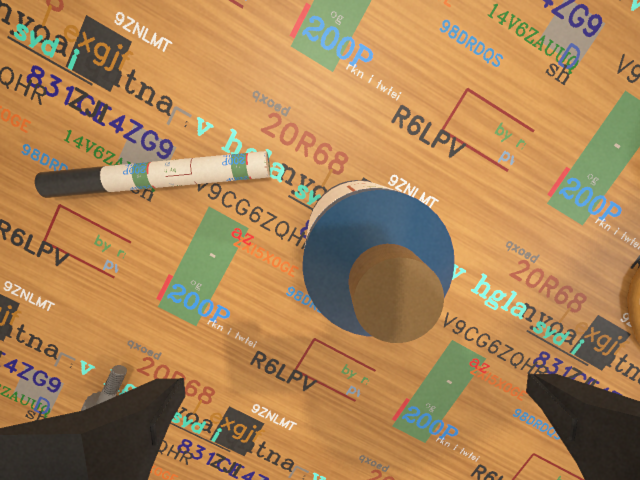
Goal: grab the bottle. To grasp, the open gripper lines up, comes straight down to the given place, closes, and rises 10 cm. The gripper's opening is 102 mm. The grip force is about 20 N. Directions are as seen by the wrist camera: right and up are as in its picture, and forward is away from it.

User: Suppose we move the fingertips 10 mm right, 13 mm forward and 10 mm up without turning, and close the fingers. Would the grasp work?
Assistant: No.

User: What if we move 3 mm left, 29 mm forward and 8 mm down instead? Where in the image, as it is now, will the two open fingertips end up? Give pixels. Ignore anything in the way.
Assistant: (205, 378) and (476, 375)

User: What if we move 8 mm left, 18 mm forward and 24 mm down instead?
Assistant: (180, 434) and (473, 431)

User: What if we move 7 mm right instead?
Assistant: (209, 387) and (550, 383)

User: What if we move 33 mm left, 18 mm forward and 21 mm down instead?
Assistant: (108, 426) and (402, 423)

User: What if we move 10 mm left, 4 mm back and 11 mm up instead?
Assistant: (146, 354) and (499, 349)

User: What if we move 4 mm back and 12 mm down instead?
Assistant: (179, 435) and (535, 430)

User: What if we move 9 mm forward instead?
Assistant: (195, 375) and (510, 371)
